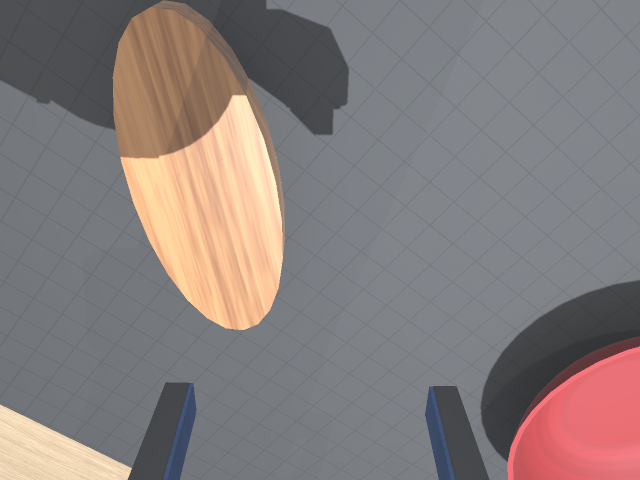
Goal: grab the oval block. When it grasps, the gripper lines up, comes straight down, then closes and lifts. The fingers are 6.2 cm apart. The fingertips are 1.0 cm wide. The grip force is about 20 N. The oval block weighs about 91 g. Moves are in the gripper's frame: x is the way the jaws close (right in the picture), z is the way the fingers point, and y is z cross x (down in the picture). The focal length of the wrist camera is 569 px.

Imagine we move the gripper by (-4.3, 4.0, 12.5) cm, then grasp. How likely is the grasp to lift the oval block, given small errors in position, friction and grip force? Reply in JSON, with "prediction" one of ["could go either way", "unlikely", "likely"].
{"prediction": "likely"}

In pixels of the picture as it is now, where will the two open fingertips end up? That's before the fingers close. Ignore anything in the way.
(162, 269) and (289, 271)

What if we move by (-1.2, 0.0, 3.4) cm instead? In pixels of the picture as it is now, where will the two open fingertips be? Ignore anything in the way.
(177, 318) and (372, 321)

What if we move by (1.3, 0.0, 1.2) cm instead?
(249, 366) and (465, 369)

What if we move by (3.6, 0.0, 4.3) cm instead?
(329, 303) and (514, 306)

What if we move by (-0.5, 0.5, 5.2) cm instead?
(210, 298) and (386, 301)

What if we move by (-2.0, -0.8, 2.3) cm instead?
(138, 317) and (348, 320)

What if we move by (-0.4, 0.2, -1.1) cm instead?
(173, 433) and (419, 436)

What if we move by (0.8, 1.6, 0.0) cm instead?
(227, 438) and (447, 441)
